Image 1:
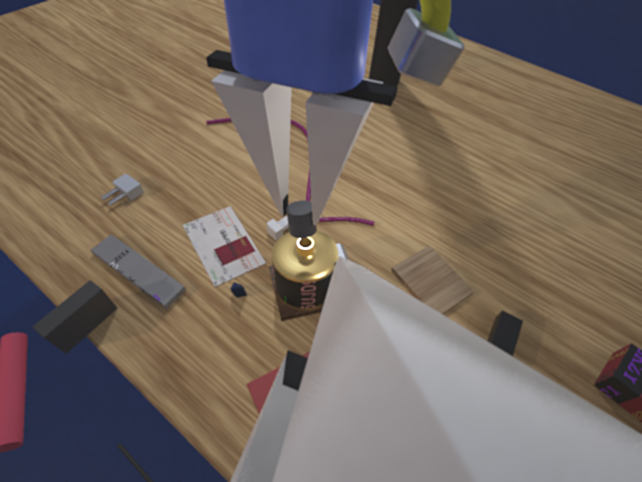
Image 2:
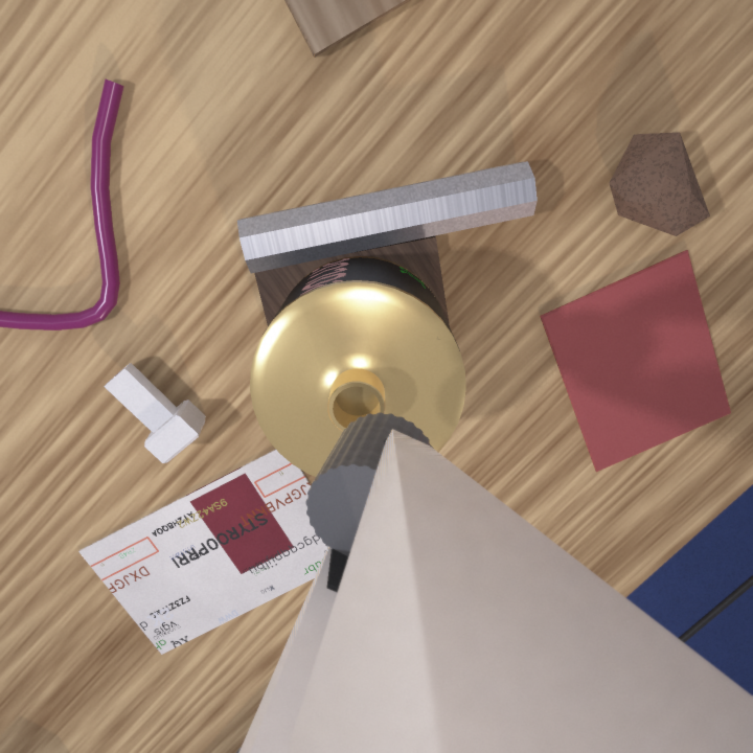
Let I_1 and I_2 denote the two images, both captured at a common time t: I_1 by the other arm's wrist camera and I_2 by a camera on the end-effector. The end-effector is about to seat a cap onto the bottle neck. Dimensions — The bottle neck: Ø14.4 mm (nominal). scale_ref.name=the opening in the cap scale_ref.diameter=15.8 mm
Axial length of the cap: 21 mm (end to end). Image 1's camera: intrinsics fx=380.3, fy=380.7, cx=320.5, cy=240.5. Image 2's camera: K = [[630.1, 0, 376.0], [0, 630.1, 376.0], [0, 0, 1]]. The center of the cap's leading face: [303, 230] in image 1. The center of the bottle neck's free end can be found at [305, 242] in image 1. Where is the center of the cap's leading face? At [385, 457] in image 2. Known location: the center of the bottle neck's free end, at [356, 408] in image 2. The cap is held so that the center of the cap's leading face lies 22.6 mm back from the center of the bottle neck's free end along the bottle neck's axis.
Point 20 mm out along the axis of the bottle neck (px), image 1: [305, 226]
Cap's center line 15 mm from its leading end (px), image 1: [301, 214]
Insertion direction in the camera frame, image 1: [-0.03, 0.66, 0.75]
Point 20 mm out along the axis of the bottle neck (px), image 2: [353, 443]
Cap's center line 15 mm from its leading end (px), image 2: [368, 497]
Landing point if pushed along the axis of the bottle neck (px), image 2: [384, 417]
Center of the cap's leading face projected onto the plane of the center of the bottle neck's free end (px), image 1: [303, 249]
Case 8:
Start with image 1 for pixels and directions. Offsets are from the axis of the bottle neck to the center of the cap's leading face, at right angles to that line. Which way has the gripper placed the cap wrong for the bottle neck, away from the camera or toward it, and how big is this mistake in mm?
Toward the camera, 7.1 mm.
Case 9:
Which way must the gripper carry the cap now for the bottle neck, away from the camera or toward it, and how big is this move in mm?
Away from the camera, 7.1 mm.
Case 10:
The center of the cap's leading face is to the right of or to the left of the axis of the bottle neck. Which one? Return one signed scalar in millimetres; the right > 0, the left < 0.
-1.9
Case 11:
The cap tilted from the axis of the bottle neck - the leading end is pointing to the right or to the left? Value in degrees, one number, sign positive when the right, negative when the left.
+6
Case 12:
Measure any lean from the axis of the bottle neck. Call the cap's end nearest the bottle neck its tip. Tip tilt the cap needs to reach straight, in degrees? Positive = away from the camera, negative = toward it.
+13°
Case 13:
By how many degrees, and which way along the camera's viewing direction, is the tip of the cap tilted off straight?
13° toward the camera
